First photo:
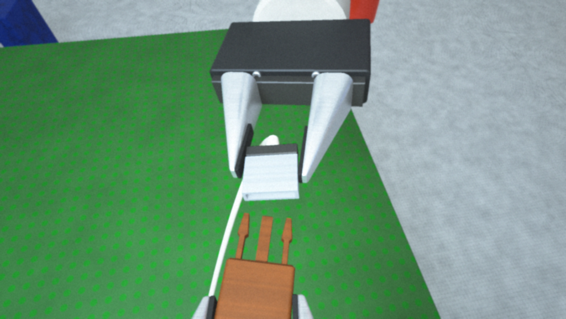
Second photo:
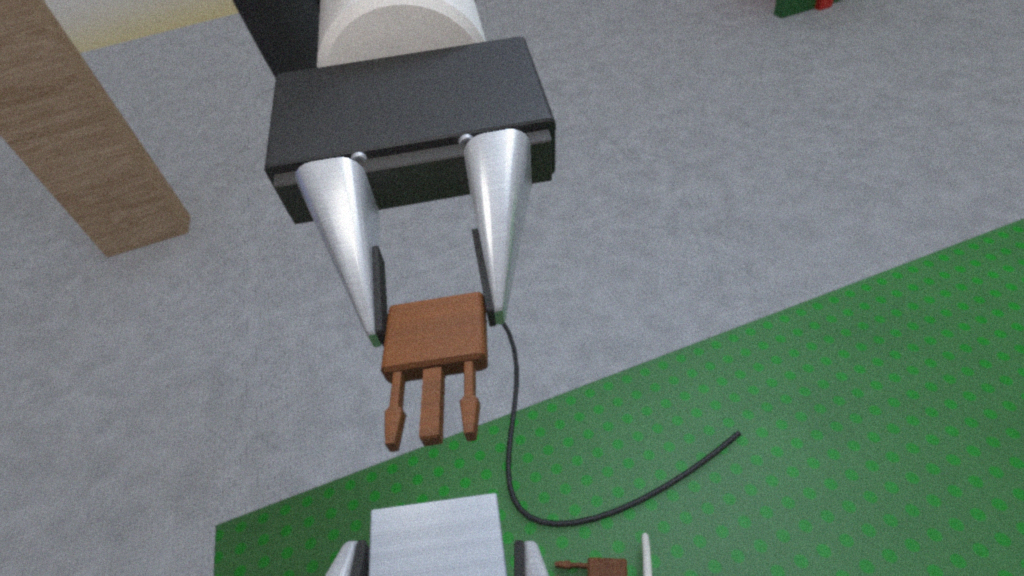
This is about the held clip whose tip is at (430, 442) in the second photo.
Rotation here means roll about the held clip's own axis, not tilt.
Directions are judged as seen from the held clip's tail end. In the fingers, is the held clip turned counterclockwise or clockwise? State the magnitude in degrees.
Clockwise, 5°

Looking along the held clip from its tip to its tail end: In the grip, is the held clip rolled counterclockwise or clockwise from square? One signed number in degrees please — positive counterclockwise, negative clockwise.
5

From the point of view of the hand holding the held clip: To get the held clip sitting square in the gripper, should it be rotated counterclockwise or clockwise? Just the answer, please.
Counterclockwise
